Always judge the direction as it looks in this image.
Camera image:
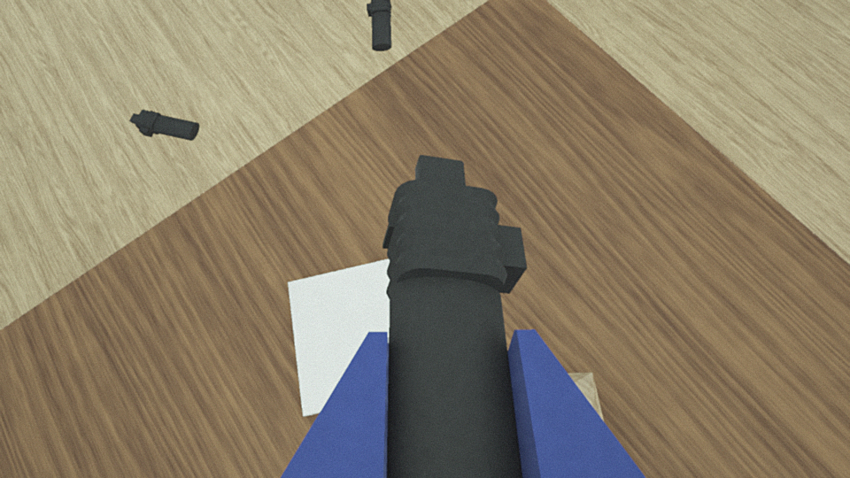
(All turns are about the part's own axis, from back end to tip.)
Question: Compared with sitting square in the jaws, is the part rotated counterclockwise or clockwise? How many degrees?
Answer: 12° clockwise
